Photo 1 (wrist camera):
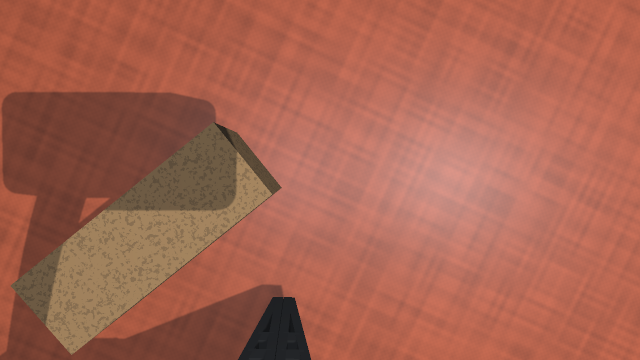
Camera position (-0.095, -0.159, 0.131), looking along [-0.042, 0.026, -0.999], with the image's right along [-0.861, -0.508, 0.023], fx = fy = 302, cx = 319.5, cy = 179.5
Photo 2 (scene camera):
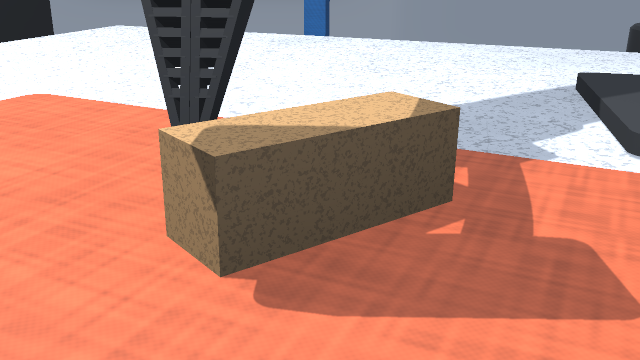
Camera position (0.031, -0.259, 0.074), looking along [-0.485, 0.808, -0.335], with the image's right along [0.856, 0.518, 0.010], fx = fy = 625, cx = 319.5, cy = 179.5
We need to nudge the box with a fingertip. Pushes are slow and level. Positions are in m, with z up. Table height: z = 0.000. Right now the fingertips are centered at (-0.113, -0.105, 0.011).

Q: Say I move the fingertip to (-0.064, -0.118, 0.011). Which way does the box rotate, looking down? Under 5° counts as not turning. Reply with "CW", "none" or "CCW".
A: CCW

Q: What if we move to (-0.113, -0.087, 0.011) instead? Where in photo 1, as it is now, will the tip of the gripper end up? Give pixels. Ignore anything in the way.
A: (261, 342)
